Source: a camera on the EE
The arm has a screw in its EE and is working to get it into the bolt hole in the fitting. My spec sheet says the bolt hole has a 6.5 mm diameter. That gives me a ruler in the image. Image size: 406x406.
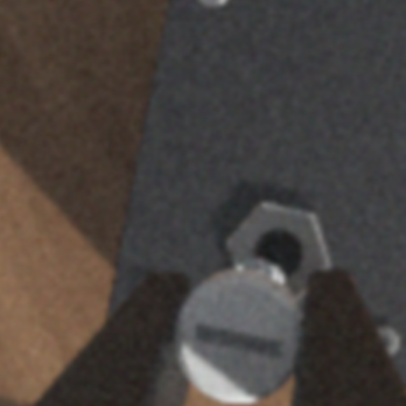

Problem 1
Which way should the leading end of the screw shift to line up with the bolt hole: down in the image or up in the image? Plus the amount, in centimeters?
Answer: 0.0 cm
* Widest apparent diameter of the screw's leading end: 52 px
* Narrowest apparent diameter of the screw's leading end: 52 px
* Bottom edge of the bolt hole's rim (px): (278, 278)
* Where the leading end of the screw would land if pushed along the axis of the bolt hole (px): (282, 251)

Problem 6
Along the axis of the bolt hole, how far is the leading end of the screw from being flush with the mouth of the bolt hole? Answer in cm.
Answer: Can't tell exactly from nearly end-on: probably 2.7 to 4.9 cm. A look from the side would help.
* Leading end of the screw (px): (257, 285)
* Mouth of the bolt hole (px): (278, 253)

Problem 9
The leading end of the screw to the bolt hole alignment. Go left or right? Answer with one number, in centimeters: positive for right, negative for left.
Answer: -0.1
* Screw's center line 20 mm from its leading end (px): (248, 311)
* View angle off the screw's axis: 8.0°
